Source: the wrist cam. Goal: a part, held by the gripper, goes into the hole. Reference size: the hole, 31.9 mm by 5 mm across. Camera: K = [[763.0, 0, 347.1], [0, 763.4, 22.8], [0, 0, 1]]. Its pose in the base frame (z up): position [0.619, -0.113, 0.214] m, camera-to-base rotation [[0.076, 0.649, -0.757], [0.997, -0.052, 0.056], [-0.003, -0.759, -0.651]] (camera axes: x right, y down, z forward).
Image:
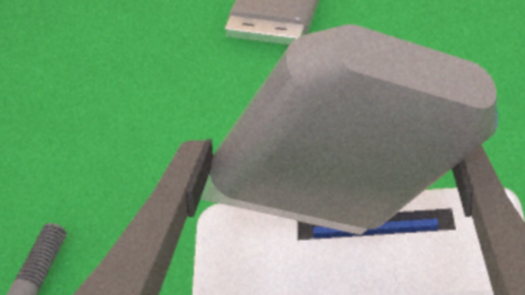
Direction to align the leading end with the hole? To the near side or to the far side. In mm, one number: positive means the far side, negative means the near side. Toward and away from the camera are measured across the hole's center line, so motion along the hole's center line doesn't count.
3
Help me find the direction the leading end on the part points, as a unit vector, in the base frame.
[-0.20, -0.42, -0.88]
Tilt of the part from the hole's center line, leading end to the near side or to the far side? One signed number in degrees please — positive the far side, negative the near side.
7
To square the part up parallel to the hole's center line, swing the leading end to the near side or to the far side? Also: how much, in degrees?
near side, 7°
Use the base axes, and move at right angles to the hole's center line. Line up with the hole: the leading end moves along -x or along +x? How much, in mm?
-x, 2 mm
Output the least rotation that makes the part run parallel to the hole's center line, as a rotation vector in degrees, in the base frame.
[25, -8, -2]
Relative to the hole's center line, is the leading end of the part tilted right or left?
left
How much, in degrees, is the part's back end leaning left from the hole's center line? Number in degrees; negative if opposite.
-25
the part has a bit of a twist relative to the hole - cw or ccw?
cw
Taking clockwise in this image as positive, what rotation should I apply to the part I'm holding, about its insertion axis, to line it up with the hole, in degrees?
-4°
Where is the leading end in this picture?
[284, 206]
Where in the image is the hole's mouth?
[376, 224]
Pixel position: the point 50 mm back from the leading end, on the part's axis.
[417, 67]
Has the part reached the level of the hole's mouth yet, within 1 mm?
no
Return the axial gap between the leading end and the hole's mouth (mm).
13 mm
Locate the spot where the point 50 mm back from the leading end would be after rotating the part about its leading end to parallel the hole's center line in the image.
[264, 17]
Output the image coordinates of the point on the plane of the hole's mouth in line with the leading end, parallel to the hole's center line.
[288, 239]
